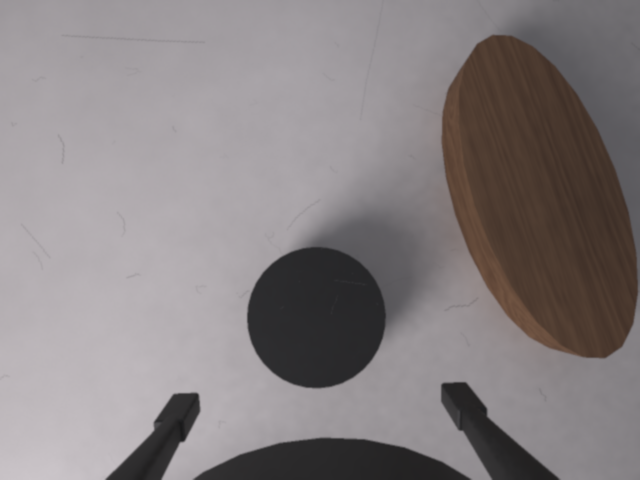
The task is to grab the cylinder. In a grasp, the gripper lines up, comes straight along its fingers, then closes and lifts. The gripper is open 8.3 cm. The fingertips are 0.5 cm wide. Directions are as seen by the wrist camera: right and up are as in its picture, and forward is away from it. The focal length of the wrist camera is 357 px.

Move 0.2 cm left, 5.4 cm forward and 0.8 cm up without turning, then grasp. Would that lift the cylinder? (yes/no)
yes
